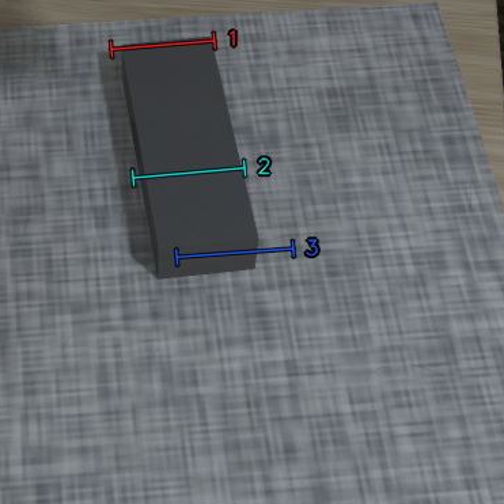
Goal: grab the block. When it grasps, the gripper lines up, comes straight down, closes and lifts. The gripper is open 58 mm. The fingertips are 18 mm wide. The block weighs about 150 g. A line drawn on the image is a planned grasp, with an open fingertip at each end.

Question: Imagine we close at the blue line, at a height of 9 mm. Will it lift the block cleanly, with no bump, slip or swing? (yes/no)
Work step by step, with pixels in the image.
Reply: Open fingertips: (176, 257) and (293, 248)
Way in: a finger hits the block at (175, 224).
Answer: no
